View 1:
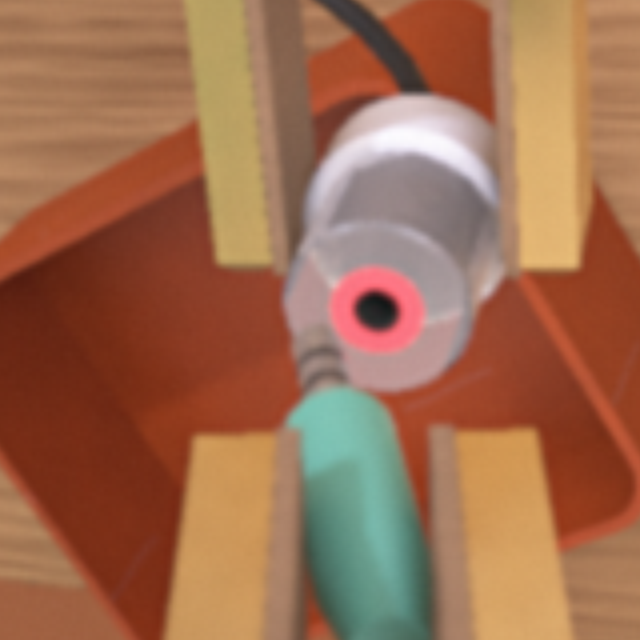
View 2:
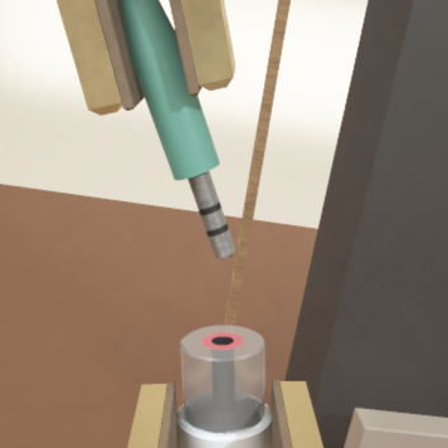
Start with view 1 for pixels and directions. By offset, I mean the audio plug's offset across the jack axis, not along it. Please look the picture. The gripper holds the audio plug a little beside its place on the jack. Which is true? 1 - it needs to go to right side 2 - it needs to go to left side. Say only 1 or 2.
1

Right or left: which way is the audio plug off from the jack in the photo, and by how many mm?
Left, 3.4 mm

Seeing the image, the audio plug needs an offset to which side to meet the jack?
The right

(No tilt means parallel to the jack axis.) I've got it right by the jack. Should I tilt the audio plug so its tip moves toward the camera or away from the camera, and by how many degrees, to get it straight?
Tip toward the camera, 8°

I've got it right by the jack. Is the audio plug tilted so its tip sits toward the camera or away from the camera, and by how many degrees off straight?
Tip away from the camera, 8°

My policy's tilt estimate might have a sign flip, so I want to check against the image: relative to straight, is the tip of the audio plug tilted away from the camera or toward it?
The tip is tilted away from the camera.

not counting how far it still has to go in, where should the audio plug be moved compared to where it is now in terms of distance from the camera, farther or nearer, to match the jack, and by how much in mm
farther, 5.6 mm

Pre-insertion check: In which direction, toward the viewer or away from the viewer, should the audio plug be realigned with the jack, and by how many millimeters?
Away from the viewer, 5.6 mm

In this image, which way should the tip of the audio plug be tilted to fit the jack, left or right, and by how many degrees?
Right, 16 degrees
